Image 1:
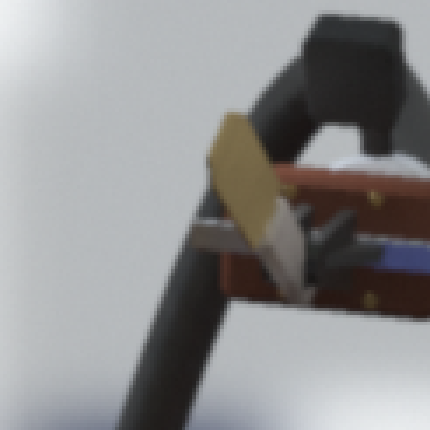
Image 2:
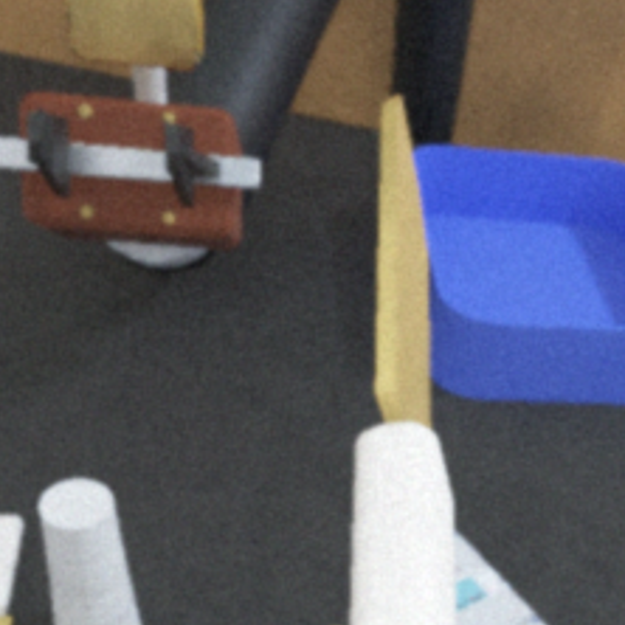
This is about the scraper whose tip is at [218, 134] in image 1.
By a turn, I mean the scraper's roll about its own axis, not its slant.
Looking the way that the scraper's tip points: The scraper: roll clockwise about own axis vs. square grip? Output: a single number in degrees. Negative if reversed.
-10.2

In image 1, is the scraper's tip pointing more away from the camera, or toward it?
toward

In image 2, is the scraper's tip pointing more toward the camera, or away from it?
away
